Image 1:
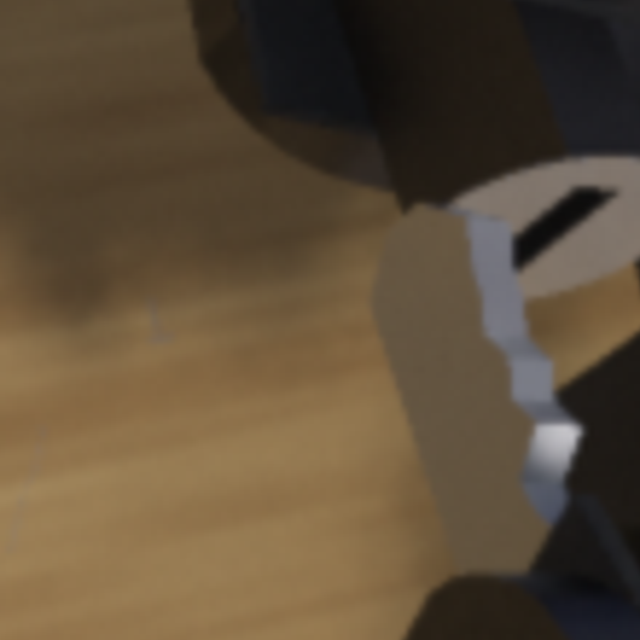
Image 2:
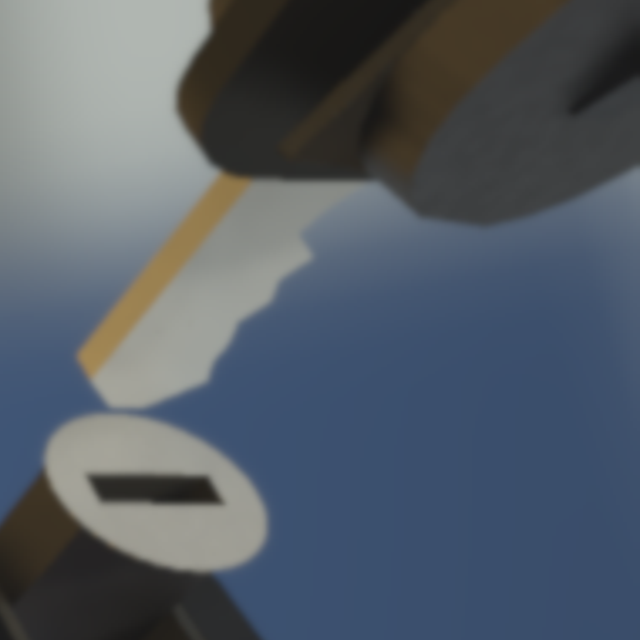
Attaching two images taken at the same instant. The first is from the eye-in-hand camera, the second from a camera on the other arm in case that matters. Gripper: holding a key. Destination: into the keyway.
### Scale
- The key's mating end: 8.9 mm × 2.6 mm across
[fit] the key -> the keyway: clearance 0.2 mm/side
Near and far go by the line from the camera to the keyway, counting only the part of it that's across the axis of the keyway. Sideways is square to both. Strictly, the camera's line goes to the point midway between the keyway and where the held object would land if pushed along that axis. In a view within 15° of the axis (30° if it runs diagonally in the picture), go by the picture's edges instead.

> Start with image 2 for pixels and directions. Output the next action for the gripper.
Shift the key 5.8 mm to the right and 6.6 mm toward the viewer. Then slide it straight in.
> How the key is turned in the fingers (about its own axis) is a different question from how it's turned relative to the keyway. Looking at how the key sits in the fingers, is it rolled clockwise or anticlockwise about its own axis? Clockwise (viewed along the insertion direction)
Clockwise
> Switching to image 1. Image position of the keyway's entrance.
x=542, y=232
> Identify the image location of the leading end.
x=422, y=218
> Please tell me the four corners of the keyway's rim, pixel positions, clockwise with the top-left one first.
x=466, y=273, x=577, y=184, x=622, y=190, x=509, y=279
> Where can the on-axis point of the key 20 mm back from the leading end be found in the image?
x=532, y=531
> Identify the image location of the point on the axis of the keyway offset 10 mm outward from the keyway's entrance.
x=594, y=381
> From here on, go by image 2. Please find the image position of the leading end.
x=120, y=394
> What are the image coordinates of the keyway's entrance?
x=154, y=489
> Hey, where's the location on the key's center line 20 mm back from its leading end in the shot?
x=285, y=198
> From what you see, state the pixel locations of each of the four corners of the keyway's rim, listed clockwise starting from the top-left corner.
x=82, y=473, x=207, y=474, x=226, y=505, x=99, y=504
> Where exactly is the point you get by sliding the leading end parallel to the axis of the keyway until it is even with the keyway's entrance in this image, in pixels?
x=114, y=401
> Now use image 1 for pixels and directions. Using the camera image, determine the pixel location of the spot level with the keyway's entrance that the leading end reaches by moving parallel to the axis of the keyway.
x=418, y=207
